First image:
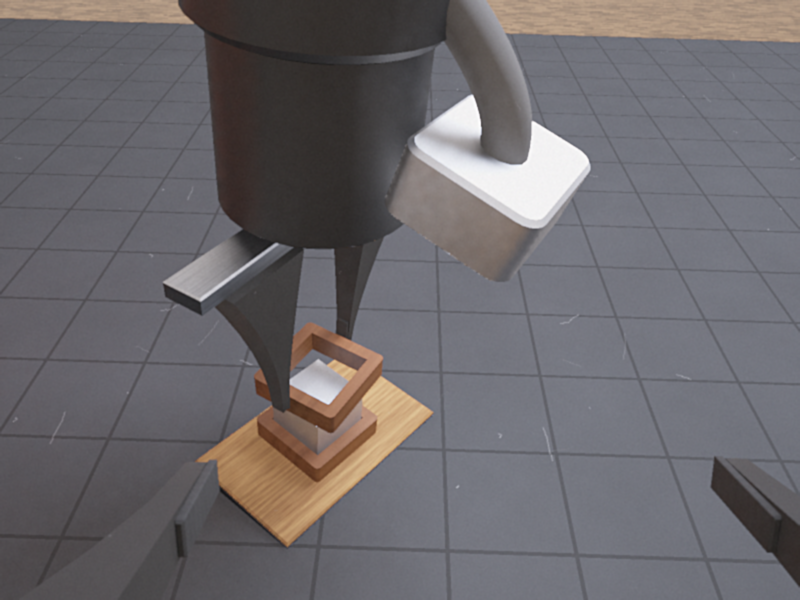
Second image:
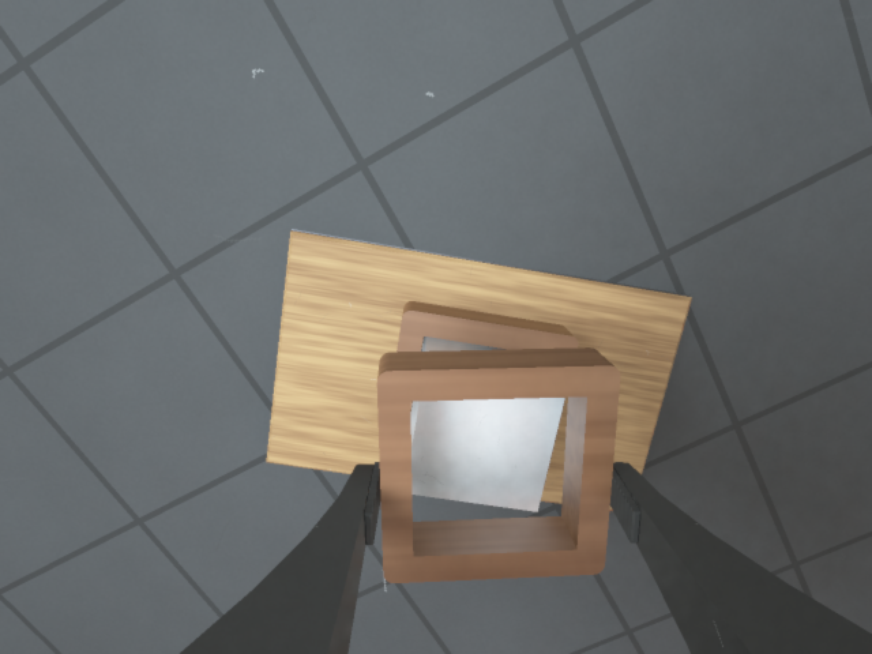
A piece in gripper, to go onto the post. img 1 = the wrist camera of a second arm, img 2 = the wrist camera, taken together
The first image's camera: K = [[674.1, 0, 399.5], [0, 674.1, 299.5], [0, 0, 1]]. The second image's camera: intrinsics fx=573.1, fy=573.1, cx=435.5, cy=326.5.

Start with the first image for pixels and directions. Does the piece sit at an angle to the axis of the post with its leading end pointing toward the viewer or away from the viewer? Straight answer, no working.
Away
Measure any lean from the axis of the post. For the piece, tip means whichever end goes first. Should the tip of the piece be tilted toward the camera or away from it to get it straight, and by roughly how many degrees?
Toward the camera, 2°
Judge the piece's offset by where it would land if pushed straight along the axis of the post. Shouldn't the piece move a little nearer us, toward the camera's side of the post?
No
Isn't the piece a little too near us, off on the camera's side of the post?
Yes
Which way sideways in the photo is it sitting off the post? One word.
right
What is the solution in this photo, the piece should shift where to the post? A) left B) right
A
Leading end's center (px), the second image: (488, 450)
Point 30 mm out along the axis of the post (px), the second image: (507, 540)
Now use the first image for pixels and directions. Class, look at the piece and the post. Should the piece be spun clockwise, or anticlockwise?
clockwise
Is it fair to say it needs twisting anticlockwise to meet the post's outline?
No
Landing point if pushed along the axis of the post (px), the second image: (485, 435)
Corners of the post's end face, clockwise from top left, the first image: (272, 392), (318, 359), (363, 391), (317, 427)
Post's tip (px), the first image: (318, 391)
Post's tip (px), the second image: (483, 440)
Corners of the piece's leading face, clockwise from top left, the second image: (379, 351), (600, 346), (586, 538), (385, 546)
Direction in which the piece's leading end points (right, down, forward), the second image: [-0.06, -0.26, 0.96]
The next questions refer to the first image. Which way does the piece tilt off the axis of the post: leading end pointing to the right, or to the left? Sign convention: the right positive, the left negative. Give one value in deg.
1
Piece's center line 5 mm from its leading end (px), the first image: (319, 374)
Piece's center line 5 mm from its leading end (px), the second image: (493, 464)
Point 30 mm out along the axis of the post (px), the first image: (318, 338)
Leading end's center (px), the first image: (320, 383)
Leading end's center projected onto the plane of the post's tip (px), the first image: (320, 393)
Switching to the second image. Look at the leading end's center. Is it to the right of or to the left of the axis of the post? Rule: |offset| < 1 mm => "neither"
neither
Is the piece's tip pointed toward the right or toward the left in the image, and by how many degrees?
Toward the left, 2°
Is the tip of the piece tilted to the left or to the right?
The tip is tilted to the left.
